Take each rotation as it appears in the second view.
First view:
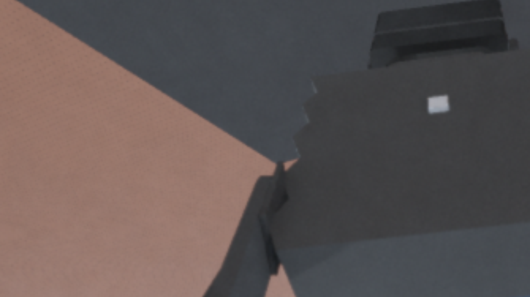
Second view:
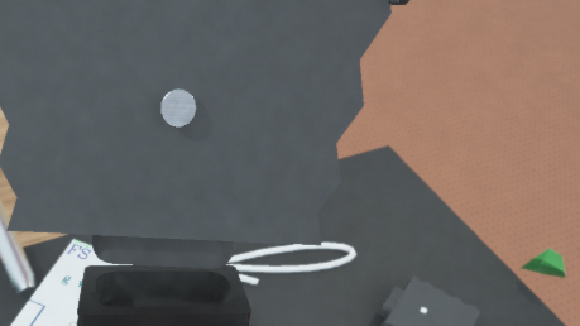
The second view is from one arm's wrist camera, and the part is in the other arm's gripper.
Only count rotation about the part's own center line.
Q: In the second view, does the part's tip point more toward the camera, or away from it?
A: Away

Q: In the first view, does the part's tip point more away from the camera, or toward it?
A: Away

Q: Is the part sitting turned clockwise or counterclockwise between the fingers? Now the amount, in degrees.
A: Counterclockwise, 9°
